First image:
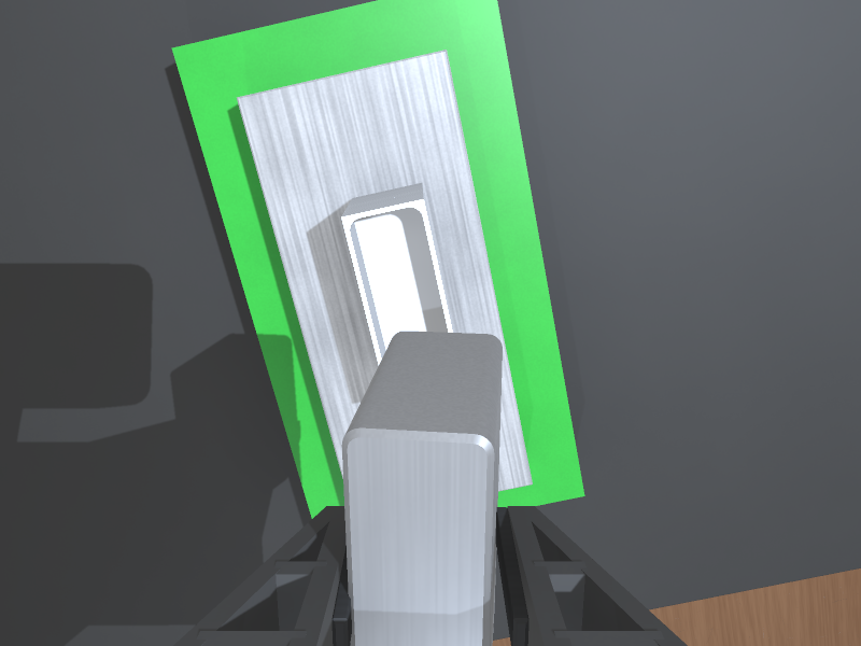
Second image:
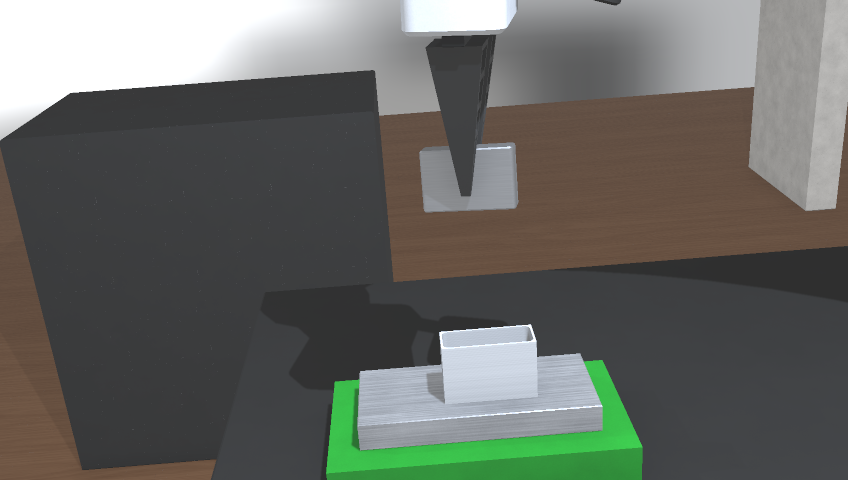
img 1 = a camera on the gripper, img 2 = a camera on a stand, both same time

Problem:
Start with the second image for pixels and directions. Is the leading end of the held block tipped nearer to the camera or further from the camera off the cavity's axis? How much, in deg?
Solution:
nearer, 8 degrees
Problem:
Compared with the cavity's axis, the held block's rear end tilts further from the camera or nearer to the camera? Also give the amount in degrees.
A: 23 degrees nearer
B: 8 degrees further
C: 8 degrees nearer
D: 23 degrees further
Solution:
B
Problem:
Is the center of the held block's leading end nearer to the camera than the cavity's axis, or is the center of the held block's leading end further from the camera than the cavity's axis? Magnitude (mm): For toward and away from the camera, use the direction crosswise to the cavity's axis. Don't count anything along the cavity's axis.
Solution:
nearer, 6.8 mm
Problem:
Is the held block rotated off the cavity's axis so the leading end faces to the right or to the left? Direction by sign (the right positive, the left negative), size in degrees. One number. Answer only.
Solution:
1
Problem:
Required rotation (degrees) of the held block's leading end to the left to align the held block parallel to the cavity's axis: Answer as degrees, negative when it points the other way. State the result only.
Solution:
1
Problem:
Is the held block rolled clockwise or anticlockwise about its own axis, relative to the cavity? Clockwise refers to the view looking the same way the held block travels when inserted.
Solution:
clockwise
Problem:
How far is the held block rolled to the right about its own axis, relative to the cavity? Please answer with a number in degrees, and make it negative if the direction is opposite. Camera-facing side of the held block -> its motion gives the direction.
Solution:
-12
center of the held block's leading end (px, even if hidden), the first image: (445, 480)
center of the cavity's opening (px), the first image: (406, 310)
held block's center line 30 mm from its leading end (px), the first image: (424, 592)
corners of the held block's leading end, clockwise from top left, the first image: (396, 333), (497, 337), (490, 610), (400, 603)
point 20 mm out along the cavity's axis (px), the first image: (405, 331)
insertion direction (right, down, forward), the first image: [-0.02, -0.29, 0.96]
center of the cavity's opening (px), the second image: (487, 336)
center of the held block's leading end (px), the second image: (471, 207)
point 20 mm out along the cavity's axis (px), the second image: (485, 308)
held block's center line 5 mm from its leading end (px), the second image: (470, 199)
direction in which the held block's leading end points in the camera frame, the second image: [0.08, 0.97, 0.24]
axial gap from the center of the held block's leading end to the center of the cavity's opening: 91.4 mm
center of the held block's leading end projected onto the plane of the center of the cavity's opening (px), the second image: (478, 342)
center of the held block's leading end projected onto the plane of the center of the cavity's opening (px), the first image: (432, 326)
